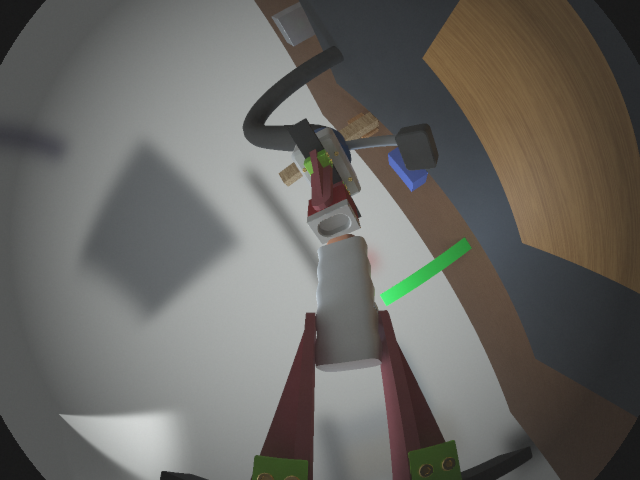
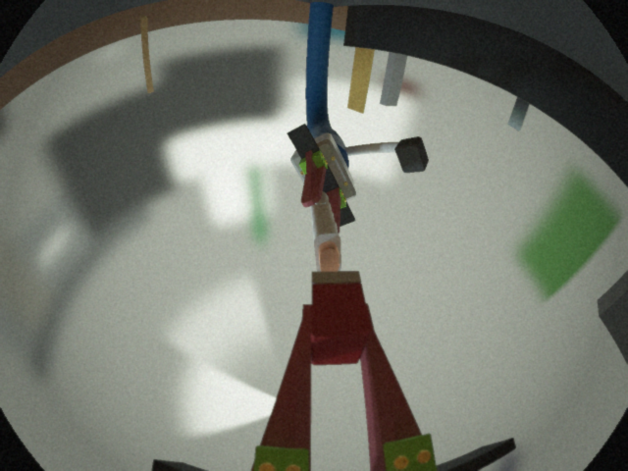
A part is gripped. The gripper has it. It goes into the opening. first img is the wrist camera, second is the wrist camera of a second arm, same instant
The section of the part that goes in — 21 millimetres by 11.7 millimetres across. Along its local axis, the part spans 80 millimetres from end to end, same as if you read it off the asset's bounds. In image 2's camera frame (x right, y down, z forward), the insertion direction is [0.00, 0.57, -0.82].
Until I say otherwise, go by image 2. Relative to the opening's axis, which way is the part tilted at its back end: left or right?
left

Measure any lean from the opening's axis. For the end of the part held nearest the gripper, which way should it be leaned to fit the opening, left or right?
right

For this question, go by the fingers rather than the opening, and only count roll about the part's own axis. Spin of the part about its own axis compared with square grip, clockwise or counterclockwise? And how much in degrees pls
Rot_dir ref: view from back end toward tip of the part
counterclockwise, 23 degrees

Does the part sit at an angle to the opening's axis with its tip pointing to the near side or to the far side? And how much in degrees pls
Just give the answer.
near side, 3 degrees

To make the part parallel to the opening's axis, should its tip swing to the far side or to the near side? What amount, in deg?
far side, 3 degrees

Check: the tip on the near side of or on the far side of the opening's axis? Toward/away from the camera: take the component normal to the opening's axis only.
near side

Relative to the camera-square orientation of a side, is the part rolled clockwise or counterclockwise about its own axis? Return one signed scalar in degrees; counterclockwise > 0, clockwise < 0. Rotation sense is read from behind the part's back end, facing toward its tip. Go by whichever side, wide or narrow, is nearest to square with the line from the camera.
5

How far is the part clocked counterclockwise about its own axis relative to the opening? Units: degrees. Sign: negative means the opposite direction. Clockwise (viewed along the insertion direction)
-5
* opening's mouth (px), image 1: (334, 225)
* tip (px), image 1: (342, 242)
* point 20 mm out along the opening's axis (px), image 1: (335, 243)
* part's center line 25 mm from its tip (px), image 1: (344, 272)
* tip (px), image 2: (329, 262)
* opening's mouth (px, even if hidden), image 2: (333, 292)
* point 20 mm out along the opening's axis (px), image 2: (331, 267)
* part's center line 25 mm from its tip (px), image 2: (325, 239)
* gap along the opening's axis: 19.6 mm
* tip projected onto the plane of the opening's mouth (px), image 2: (331, 287)
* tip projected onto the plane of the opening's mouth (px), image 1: (340, 224)

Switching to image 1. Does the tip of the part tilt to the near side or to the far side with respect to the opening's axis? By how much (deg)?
near side, 4 degrees

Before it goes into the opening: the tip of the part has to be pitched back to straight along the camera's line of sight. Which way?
Away from the lens
